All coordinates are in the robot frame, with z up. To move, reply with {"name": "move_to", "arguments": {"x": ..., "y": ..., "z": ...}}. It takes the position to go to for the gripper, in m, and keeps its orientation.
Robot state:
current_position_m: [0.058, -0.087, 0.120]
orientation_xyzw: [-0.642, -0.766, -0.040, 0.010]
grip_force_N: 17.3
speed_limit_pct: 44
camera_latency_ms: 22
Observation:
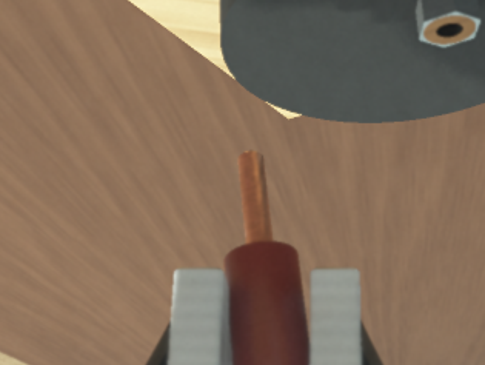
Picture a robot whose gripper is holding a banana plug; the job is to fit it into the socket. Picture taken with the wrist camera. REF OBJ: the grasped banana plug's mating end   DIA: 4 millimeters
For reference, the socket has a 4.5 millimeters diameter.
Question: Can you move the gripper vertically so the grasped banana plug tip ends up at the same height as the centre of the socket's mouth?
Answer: {"name": "move_to", "arguments": {"x": 0.058, "y": -0.087, "z": 0.099}}
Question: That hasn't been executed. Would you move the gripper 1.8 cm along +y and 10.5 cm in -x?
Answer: {"name": "move_to", "arguments": {"x": -0.047, "y": -0.069, "z": 0.120}}
